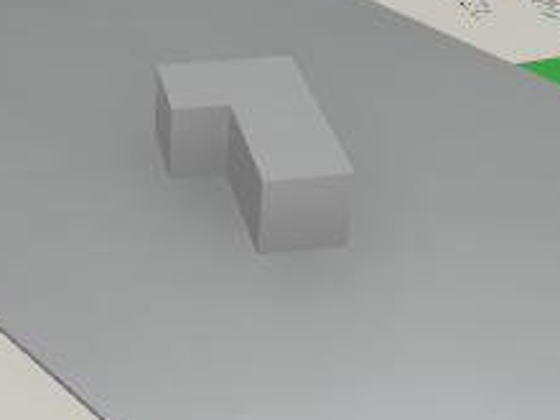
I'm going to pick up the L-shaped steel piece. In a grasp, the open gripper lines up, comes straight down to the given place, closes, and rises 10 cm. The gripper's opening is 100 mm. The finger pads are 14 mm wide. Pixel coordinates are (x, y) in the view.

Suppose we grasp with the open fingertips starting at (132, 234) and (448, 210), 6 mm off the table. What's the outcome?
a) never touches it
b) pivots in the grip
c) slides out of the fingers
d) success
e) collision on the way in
d
